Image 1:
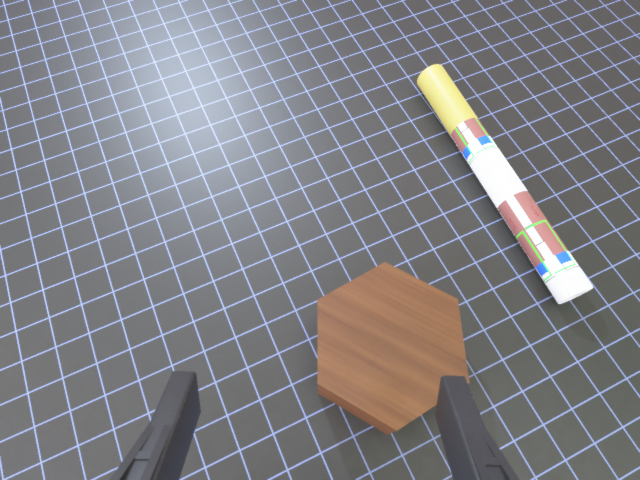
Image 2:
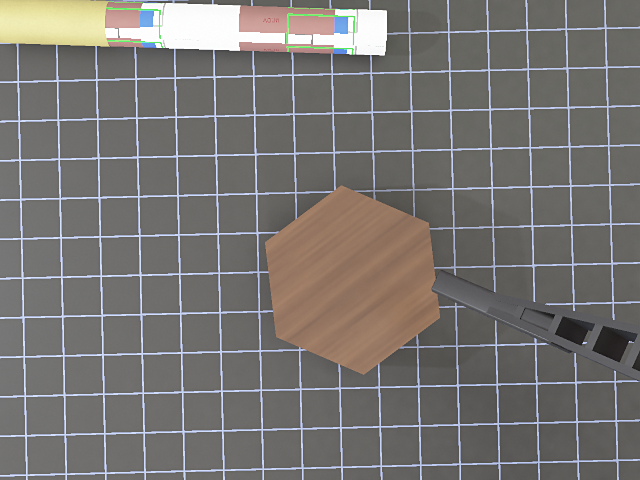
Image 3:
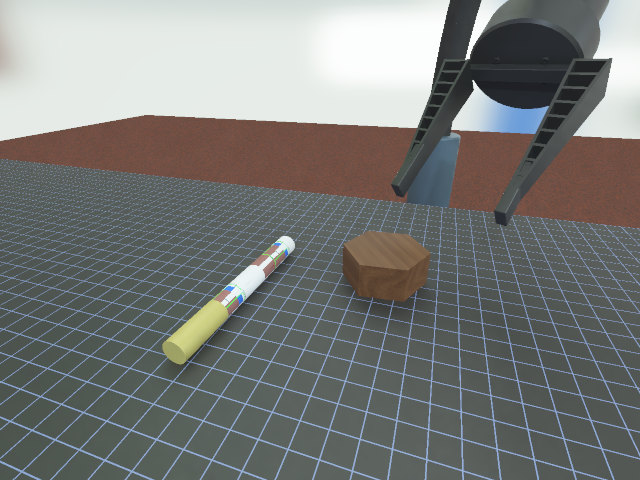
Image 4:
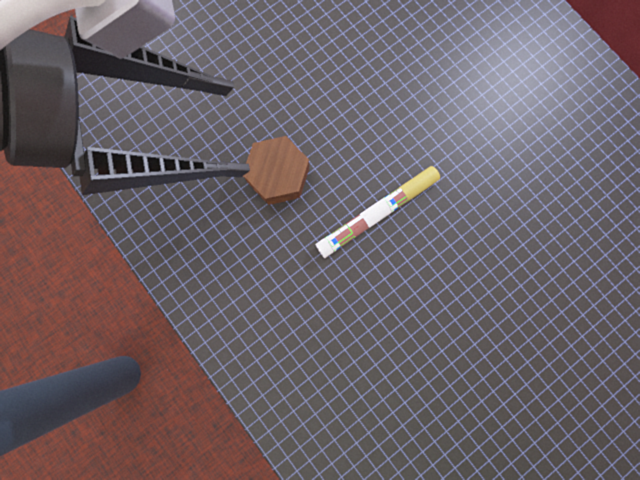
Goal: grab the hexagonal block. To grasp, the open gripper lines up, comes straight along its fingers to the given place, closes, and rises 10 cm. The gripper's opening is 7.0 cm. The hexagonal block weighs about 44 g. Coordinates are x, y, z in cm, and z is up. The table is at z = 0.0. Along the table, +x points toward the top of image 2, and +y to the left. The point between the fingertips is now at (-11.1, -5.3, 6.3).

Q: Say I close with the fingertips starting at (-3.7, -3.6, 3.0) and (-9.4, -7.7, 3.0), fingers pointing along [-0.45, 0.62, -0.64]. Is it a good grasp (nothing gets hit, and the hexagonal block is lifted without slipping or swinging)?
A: No.
